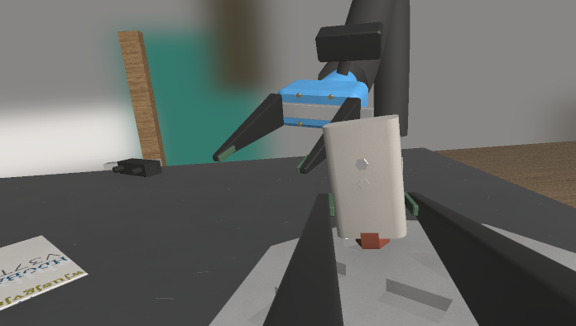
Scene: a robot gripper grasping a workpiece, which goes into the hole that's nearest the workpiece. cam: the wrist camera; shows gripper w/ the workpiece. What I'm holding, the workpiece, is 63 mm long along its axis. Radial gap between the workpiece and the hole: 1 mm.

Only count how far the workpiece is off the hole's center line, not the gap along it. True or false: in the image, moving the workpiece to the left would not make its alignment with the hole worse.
True
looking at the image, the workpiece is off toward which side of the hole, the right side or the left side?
the right side
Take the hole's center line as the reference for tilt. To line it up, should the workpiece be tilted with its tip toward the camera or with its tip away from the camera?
Tilt it 2° with its tip toward the camera.
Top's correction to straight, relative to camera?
2° away from the camera.
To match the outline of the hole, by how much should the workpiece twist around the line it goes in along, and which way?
Clockwise, 20°.
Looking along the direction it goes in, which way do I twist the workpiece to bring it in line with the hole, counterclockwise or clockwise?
Twist it 20° clockwise.
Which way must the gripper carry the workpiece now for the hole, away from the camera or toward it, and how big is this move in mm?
Away from the camera, 2.0 mm.
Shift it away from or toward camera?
Away
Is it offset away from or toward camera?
Toward
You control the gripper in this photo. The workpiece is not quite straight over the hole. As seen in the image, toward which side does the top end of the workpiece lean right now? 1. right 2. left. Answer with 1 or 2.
2
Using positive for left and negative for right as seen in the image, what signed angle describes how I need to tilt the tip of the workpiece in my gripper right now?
6°
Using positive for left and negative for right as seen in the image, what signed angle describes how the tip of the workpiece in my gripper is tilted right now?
-6°
